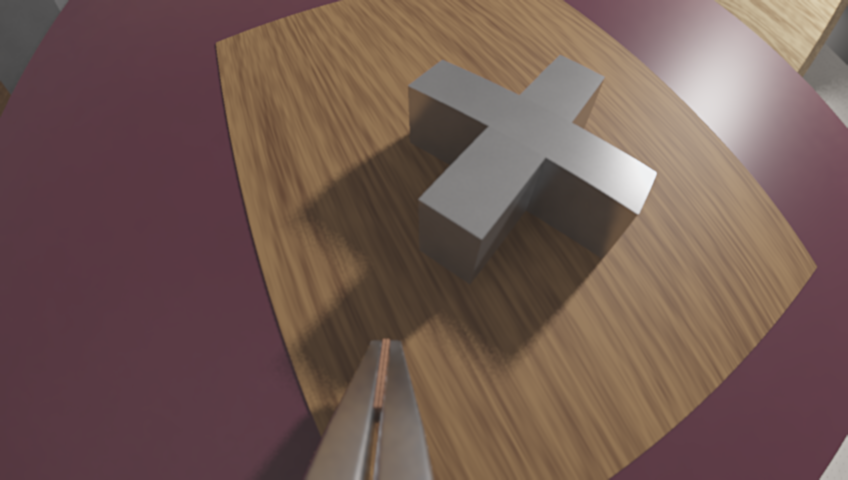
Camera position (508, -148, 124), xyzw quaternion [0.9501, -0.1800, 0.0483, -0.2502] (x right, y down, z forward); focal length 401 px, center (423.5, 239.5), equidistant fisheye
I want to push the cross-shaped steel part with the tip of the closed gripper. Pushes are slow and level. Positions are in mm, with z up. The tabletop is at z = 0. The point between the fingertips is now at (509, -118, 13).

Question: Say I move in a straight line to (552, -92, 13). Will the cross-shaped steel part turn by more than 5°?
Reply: No.

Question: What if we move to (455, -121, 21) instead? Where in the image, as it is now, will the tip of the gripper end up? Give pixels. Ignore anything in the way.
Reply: (205, 406)
